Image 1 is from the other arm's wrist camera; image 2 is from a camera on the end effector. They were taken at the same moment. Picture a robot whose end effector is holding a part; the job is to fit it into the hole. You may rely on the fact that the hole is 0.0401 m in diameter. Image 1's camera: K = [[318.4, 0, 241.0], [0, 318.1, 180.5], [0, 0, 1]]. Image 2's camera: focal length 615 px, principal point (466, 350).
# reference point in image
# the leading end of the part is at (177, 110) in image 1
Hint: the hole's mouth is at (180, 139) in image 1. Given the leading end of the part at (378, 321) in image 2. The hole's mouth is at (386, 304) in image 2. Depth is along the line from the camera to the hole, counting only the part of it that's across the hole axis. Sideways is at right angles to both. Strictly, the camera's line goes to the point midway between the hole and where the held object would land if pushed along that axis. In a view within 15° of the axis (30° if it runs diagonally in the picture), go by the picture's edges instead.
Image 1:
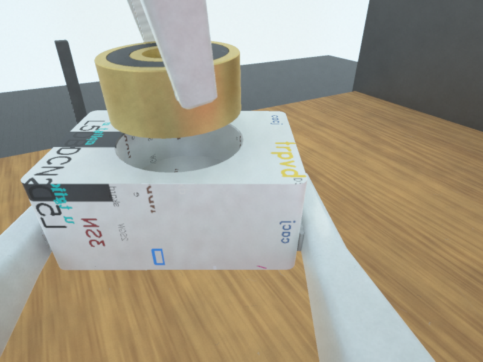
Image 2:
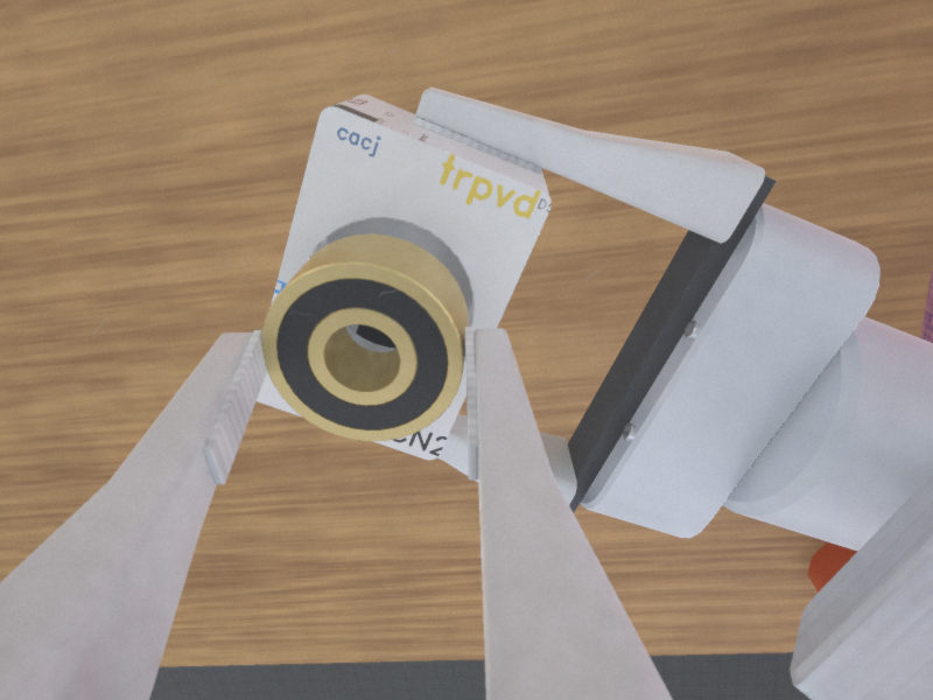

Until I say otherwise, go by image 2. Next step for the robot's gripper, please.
It's lined up and straight, so guide it straight in.

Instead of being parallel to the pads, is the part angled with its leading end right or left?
Right
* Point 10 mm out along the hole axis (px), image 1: (177, 109)
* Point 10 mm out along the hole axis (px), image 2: (379, 321)
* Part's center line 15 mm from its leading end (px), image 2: (364, 354)
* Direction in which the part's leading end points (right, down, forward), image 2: [0.06, -0.47, 0.88]
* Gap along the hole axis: 9.8 mm
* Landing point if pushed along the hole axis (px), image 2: (386, 304)
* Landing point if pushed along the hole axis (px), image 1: (180, 139)

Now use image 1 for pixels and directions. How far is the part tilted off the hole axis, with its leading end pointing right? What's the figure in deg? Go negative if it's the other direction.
1
